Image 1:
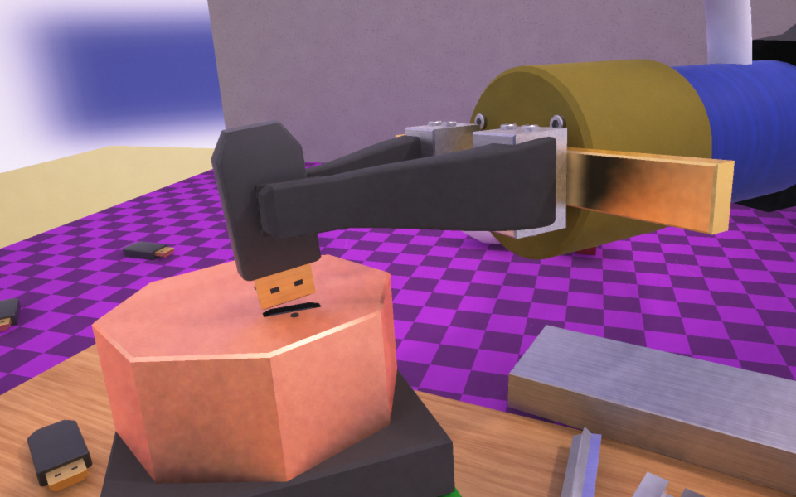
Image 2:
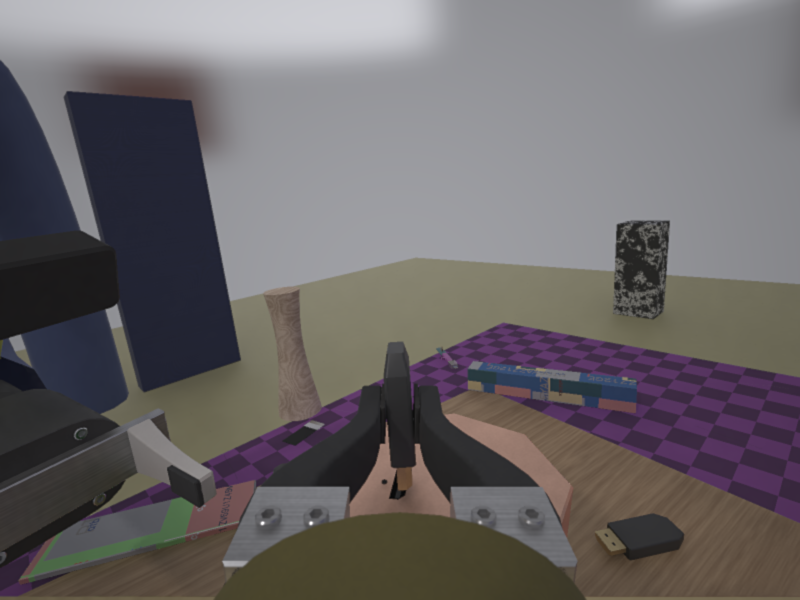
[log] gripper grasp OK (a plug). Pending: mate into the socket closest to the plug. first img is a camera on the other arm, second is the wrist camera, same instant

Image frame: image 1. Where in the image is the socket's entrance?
(291, 308)
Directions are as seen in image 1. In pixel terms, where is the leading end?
(287, 298)
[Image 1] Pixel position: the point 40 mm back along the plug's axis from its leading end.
(254, 142)
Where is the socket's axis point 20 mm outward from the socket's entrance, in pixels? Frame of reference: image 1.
(281, 232)
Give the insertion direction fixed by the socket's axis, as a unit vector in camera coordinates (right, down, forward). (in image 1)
[0.07, 0.96, 0.27]
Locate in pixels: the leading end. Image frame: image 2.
(405, 477)
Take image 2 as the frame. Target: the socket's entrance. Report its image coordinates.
(400, 484)
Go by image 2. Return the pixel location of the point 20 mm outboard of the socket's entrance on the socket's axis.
(400, 429)
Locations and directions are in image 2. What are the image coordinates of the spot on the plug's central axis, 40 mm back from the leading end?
(396, 359)
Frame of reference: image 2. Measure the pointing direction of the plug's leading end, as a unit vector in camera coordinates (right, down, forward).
[0.07, 0.98, 0.17]
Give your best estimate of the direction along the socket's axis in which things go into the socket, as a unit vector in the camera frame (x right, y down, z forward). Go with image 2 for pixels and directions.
[0.00, 0.97, 0.26]
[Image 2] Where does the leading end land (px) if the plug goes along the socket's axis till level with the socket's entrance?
(405, 483)
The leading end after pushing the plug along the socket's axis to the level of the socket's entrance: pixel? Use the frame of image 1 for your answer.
(288, 307)
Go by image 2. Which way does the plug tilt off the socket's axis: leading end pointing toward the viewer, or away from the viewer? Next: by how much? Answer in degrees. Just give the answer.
Toward, 5 degrees
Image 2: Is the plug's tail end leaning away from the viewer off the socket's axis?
Yes
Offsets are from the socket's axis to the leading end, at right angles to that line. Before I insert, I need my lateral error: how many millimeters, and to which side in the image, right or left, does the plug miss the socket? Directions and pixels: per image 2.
1.7 mm, right
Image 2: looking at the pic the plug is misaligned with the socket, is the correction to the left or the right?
to the left
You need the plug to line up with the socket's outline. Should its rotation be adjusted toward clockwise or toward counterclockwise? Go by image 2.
It should be adjusted toward clockwise.
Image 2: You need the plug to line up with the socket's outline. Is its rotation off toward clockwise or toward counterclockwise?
It's off toward counterclockwise.
